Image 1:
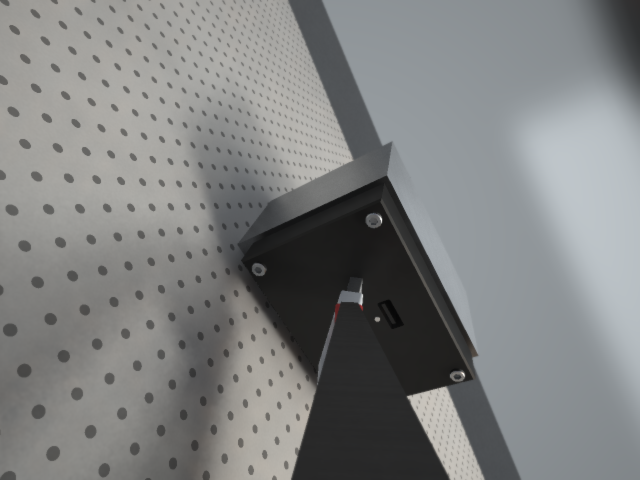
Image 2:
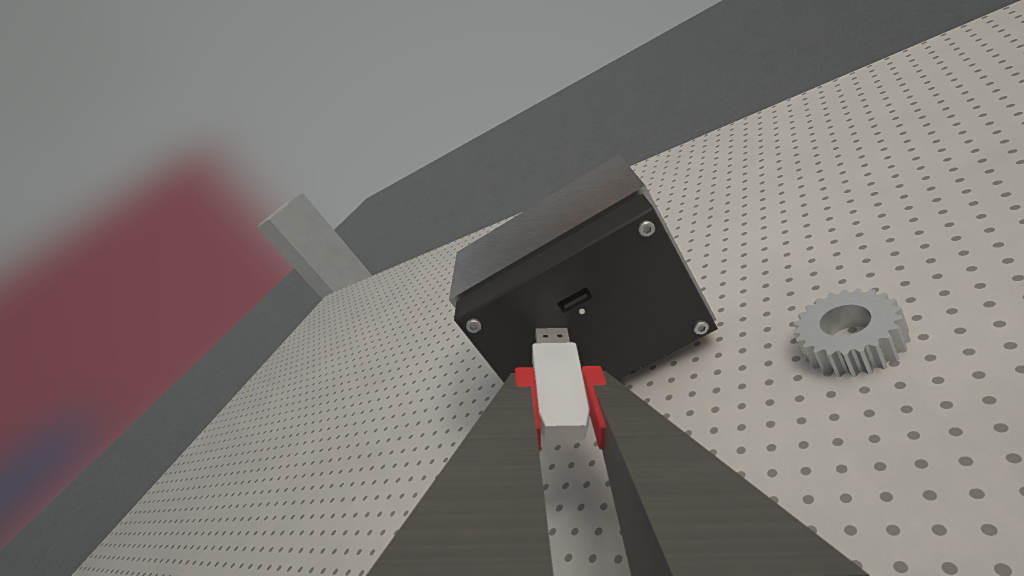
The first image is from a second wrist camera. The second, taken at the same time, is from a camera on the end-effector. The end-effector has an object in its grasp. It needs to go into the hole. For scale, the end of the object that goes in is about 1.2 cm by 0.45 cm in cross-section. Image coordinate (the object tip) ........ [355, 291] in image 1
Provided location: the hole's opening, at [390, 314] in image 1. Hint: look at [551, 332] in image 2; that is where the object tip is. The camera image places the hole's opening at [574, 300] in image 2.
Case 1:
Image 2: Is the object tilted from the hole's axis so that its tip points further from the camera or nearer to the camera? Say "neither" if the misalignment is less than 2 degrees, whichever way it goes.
neither
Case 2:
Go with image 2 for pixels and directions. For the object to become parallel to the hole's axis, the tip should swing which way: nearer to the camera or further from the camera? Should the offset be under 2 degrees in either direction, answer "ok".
ok
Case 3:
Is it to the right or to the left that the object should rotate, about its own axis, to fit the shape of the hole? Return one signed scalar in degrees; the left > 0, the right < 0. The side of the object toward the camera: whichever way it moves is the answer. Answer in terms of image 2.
31
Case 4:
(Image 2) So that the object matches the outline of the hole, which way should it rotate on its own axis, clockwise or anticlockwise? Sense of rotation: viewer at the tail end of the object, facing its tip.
anticlockwise
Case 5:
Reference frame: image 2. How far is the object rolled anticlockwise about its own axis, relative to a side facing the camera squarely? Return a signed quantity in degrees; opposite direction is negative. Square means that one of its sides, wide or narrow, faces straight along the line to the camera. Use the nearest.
-8
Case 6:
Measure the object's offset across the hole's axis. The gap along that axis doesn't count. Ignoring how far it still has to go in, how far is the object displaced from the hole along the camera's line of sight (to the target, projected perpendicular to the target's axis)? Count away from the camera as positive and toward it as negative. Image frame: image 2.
+11.7 mm
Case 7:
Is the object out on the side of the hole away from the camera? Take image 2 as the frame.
Yes
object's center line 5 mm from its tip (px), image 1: [353, 298]
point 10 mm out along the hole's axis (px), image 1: [389, 331]
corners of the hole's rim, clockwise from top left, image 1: [376, 303], [389, 298], [404, 325], [391, 329]
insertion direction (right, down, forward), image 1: [0.19, -0.45, 0.87]
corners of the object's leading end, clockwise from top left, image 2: [535, 328], [567, 327], [566, 337], [535, 337]
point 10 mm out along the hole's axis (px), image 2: [578, 313]
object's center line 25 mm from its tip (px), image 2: [557, 373]
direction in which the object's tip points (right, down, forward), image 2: [-0.01, -0.48, 0.88]
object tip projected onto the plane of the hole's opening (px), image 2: [551, 332]
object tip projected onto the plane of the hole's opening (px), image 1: [355, 290]
